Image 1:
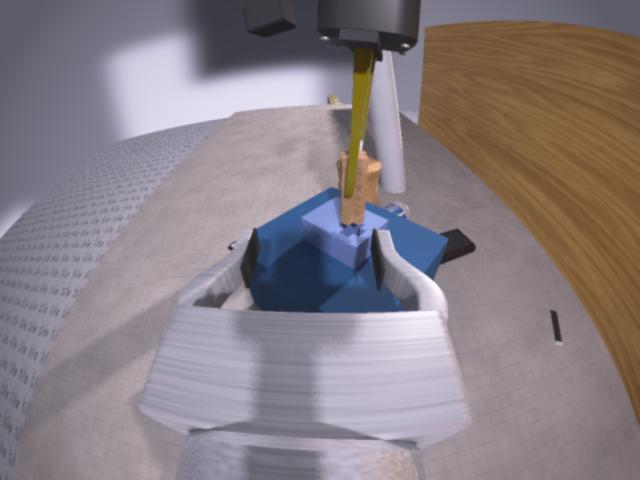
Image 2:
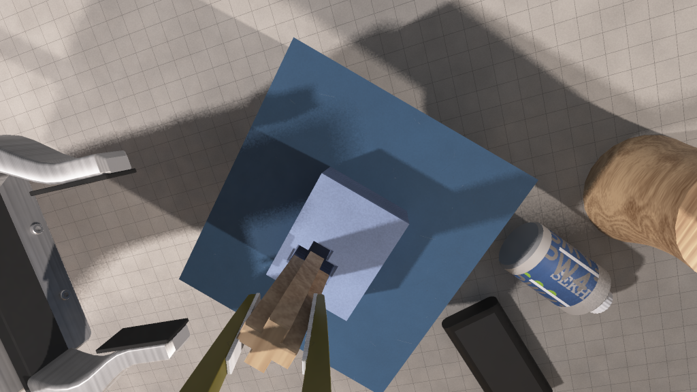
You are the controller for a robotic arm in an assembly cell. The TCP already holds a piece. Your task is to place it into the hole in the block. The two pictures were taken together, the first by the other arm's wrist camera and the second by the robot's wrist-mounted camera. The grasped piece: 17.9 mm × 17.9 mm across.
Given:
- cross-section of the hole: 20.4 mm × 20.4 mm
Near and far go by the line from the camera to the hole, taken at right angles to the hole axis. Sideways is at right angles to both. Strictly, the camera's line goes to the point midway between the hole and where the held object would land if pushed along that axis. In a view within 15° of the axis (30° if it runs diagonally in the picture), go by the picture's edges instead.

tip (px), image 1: (351, 219)
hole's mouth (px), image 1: (351, 227)
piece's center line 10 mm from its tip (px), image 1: (352, 208)
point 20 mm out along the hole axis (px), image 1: (352, 205)
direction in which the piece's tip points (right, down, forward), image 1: [0.03, 0.77, 0.64]
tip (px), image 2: (308, 270)
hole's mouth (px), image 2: (311, 264)
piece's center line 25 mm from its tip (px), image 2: (292, 298)
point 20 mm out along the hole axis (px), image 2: (301, 283)
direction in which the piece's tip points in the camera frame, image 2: [0.12, -0.21, 0.97]
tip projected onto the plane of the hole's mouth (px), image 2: (312, 263)
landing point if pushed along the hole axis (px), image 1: (351, 227)
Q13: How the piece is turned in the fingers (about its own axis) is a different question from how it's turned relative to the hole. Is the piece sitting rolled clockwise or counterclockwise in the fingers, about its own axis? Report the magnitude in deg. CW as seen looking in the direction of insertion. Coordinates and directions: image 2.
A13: clockwise, 29°
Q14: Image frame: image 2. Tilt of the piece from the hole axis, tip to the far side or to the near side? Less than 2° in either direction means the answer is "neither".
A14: neither
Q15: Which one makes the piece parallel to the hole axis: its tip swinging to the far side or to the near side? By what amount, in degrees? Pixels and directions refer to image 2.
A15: 0°
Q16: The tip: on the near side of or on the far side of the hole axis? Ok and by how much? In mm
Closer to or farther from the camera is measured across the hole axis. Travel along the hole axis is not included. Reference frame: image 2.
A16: 0 mm
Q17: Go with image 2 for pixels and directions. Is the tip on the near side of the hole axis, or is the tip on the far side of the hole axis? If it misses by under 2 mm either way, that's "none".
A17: none
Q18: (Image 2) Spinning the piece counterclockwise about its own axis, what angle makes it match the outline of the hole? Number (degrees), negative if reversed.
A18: 0
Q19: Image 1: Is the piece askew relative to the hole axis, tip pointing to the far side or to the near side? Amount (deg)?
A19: 0°
